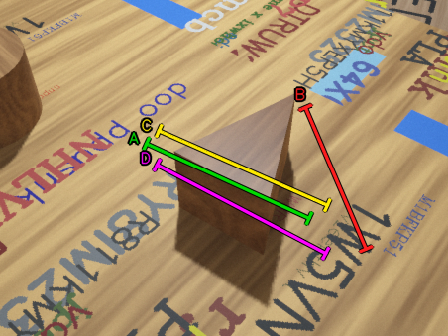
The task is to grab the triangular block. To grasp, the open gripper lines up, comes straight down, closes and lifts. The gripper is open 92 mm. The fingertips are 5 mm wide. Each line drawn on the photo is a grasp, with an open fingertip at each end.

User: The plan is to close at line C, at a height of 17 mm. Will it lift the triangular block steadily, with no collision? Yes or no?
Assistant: Yes
